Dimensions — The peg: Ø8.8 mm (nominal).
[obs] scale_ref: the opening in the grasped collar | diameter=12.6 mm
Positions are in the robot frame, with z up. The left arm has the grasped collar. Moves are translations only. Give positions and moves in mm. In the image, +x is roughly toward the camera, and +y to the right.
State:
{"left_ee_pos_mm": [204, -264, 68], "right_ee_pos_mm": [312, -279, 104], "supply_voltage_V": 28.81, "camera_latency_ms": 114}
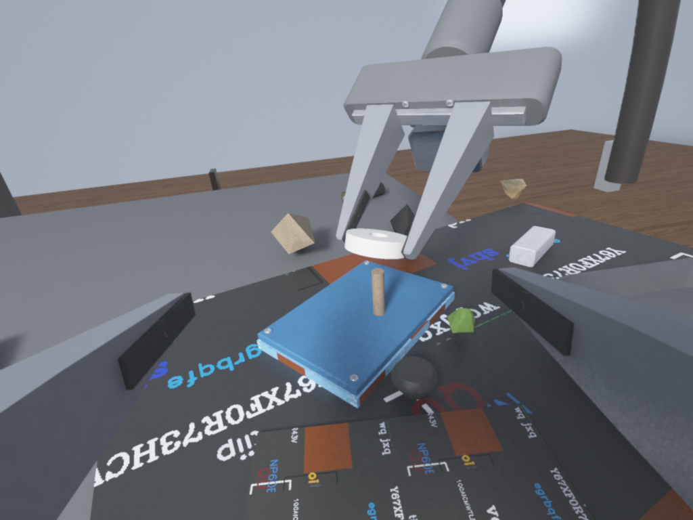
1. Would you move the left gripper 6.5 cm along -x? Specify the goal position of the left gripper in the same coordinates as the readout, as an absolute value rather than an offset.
[139, -264, 68]
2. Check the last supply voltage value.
28.81 V
